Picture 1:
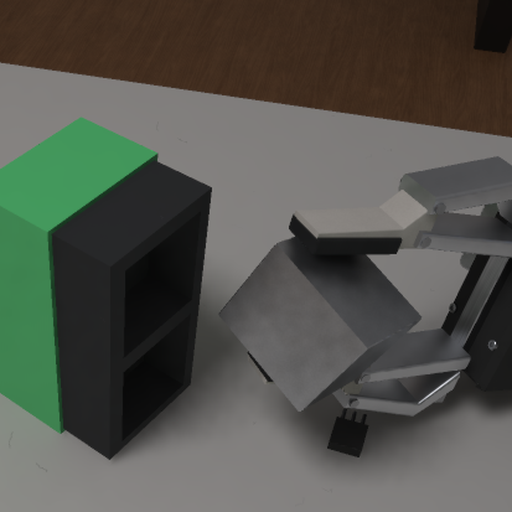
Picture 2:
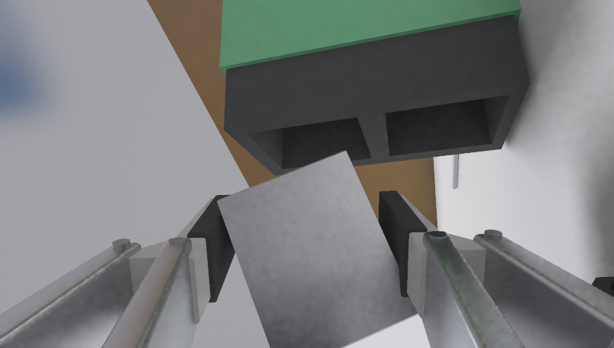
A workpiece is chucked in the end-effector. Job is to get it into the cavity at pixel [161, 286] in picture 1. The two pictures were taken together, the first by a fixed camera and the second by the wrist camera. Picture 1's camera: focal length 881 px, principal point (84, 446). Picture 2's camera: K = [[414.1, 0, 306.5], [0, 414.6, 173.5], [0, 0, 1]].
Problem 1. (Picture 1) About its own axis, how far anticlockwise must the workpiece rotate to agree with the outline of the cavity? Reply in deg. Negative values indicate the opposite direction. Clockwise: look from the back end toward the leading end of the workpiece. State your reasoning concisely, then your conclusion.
Across its leading end, its midline runs from (248, 300) to (306, 232)
Matched to the cavity, that would run from (257, 296) to (297, 236)
So it's rolled about 15° clockwise
So: +15
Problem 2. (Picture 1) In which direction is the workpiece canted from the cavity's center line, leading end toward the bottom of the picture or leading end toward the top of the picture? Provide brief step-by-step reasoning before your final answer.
Leading end at (276, 267)
50 mm back along its center line: (350, 354)
If it were straight, that would be at (377, 319)
The difference has a component of 43.5 px toward the bottom of the picture
At about 2.46 px/mm, that's 43.5 / 2.46 = 17.7 mm
Its back end leans asin(17.7 / 50) = 21° that way, so its leading end points toward the top of the picture
So: Up
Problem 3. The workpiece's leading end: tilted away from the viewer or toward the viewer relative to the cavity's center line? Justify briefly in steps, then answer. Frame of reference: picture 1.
If it were straight, the workpiece would be seen about 70° from end-on
It's seen about 76° from end-on
Its back end leans 76 - 70 = 6° away from the viewer, so its leading end points toward the viewer
So: Toward
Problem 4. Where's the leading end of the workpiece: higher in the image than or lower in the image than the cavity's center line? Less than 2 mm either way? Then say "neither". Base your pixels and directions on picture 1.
Higher
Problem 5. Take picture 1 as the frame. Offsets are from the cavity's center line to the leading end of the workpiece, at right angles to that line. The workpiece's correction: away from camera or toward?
Toward the camera.
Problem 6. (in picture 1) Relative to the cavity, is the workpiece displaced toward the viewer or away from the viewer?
Away from the viewer
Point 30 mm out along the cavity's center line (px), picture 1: (217, 316)
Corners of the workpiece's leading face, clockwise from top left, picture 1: (275, 243), (334, 221), (276, 288), (219, 313)
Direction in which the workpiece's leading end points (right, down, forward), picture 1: [-0.58, -0.78, 0.22]
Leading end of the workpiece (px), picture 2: (284, 188)
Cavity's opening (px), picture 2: (314, 146)
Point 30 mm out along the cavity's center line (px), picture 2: (316, 205)
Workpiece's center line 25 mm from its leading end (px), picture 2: (309, 250)
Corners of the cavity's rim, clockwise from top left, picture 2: (246, 133), (357, 117), (372, 158), (282, 169)
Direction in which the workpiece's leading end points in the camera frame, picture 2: [-0.38, -0.90, 0.22]
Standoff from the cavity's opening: 32.7 mm
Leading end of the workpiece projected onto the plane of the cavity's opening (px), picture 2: (284, 111)
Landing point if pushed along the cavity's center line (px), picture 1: (215, 237)
